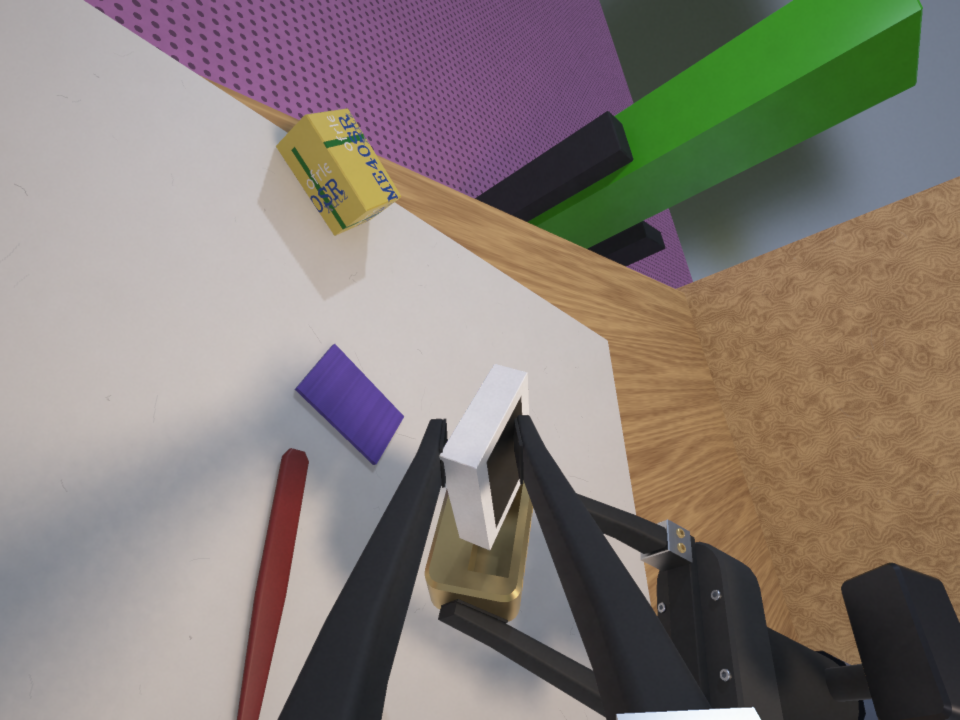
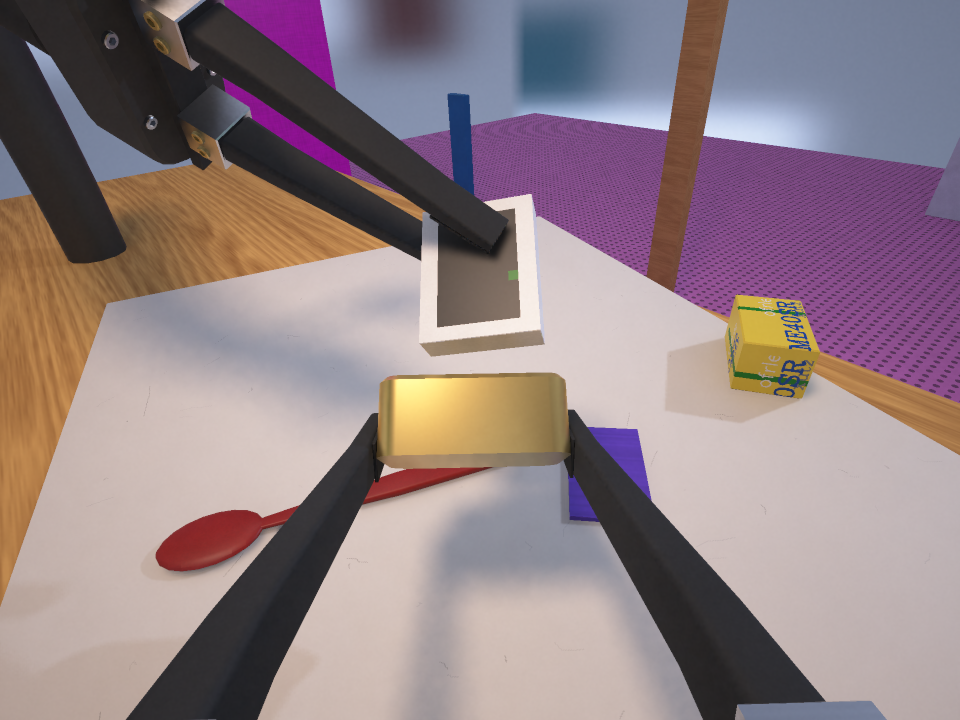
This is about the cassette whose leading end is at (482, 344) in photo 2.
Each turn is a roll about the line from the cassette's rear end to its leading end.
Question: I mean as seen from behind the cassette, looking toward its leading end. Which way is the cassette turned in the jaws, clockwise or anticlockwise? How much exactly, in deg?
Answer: Clockwise, 27.0 deg
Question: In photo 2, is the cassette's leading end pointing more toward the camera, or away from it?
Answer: Toward
